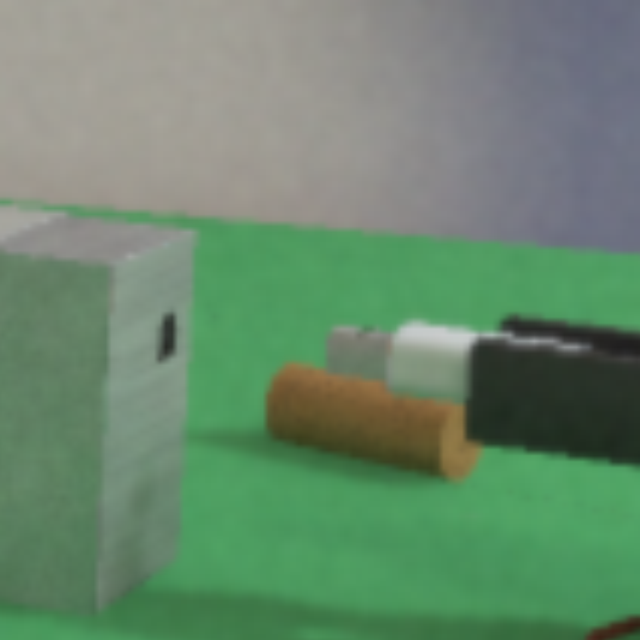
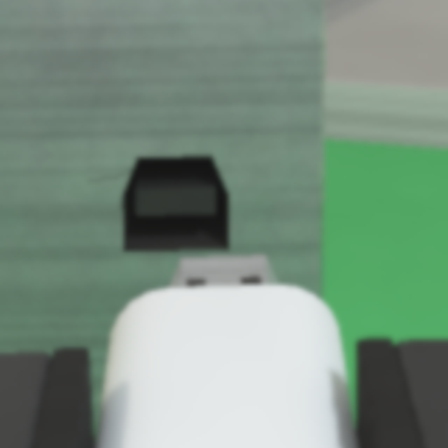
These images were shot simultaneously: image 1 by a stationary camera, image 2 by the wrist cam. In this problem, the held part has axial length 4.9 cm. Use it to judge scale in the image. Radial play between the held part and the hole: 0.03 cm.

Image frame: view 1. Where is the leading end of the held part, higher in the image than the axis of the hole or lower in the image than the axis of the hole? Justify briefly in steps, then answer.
Tip at x=332, y=348, hole at x=167, y=336
Gap along the axis ≈ 29.1 mm
Pushed straight in, it lands at x=175, y=328
Its miss has a component of 9.2 px toward the top of the picture
Scale that way ≈ 5.66 px/mm
Offset = 9.2 / 5.66 = 1.6 mm
Final answer: higher

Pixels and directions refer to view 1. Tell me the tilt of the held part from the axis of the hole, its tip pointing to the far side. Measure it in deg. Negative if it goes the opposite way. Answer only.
0

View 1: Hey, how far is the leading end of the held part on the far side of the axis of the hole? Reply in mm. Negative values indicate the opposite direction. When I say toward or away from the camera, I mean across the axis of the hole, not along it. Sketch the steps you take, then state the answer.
View 1: tip at x=332, y=348, hole at x=167, y=336
View 2: tip at x=224, y=307, hole at x=175, y=204
Let g be the gap along the axis, d the offset away from view 1's camera, and s the offset downward in view 1
s ≈ -1.6 mm
In view 1 it looks 28.6 mm out along the axis: 0.94 g + 0.34 d = 28.6
In view 2 it looks 3.6 mm across the axis (right is positive): 0.99 d - 0.16 s = 3.6
Solving: g = 29.2 mm, d = 3.4 mm
Final answer: 3.4
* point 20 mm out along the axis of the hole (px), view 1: x=275, y=350
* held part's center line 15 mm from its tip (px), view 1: x=415, y=360
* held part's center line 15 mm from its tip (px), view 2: x=225, y=387
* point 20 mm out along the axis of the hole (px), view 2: x=172, y=279
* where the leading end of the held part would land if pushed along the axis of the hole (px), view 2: x=220, y=193

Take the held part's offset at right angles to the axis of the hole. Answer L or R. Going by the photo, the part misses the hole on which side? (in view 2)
R

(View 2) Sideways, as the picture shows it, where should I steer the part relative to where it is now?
Further left
